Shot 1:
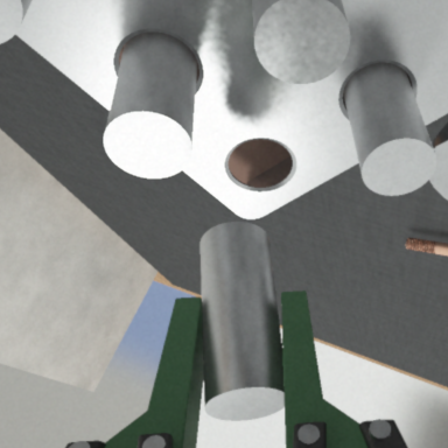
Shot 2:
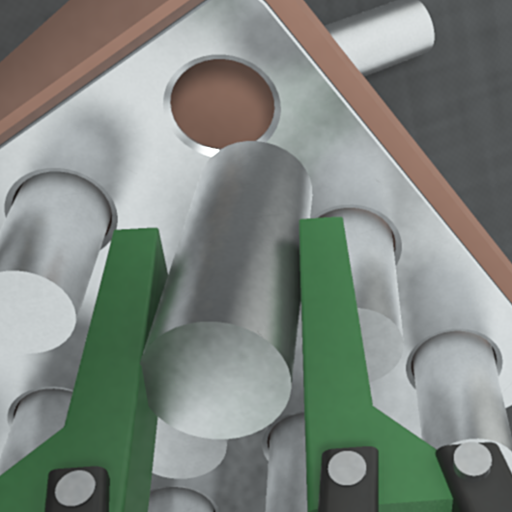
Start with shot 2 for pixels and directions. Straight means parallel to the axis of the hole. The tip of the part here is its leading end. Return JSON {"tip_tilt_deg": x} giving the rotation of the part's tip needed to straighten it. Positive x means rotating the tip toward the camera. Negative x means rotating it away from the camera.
{"tip_tilt_deg": 2}

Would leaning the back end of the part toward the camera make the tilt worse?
Yes

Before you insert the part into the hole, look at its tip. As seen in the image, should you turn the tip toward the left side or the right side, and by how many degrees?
The left side, 3 degrees

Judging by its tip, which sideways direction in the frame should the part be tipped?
Left

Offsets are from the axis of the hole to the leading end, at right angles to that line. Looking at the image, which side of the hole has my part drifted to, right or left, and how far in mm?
Right, 8.8 mm

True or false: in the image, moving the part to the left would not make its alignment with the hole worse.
True

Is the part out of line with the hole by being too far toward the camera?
Yes

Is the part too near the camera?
Yes
